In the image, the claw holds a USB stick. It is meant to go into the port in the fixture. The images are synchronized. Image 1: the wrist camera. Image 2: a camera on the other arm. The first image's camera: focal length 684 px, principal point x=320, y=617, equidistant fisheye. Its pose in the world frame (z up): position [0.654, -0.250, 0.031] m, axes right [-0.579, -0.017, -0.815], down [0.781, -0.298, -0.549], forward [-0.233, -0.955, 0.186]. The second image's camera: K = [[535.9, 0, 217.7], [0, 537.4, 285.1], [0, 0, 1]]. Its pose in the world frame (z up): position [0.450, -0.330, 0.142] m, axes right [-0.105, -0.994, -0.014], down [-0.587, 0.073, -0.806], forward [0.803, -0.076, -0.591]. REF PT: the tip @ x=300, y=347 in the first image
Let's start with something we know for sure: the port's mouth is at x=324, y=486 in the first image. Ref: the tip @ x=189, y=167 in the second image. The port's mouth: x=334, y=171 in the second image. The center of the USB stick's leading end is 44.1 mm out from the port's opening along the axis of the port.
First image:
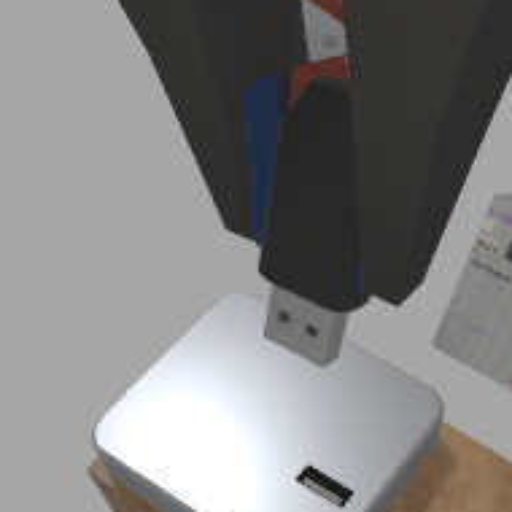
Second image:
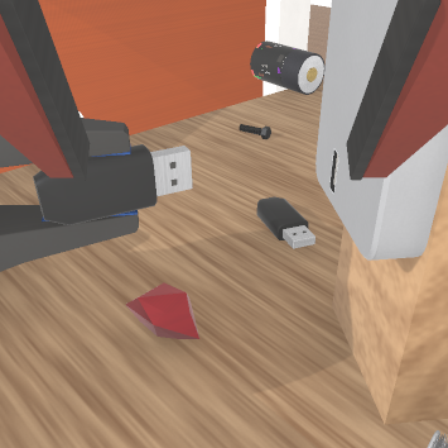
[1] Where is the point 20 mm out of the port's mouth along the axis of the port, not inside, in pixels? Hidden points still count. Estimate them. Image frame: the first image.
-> x=323, y=436

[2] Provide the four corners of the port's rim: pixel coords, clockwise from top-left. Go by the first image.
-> x=308, y=463, x=355, y=492, x=342, y=509, x=294, y=479

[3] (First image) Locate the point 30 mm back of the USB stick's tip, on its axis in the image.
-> x=336, y=178

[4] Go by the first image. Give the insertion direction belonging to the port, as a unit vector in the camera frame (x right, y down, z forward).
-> [0.02, 0.30, 0.95]

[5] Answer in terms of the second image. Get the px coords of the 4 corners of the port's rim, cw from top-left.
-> x=334, y=149, x=338, y=155, x=334, y=193, x=329, y=186

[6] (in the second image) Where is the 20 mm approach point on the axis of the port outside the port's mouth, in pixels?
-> x=269, y=175

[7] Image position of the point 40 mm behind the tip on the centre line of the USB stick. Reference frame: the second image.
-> x=51, y=195

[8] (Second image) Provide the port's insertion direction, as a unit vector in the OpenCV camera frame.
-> [0.99, -0.07, 0.08]

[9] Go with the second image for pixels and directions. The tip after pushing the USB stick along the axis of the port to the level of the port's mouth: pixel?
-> x=335, y=159

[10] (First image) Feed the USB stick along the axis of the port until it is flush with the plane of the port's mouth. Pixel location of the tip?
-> x=309, y=478

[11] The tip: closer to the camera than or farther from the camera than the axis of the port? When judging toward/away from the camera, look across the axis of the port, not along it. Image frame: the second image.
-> Closer

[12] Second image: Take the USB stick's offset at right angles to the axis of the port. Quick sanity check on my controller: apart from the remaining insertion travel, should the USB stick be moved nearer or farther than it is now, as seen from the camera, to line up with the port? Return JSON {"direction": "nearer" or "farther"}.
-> {"direction": "farther"}

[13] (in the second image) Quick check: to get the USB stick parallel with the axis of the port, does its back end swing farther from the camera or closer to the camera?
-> Farther

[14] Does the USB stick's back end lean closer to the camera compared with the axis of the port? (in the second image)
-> Yes

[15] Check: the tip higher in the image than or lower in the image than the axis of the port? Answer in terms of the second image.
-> Higher

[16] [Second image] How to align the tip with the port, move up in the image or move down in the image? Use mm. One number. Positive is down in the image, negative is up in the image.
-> +3.7

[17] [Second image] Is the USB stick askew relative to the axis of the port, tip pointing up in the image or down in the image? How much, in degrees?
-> Up, 8.1°

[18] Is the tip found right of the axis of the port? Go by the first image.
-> No
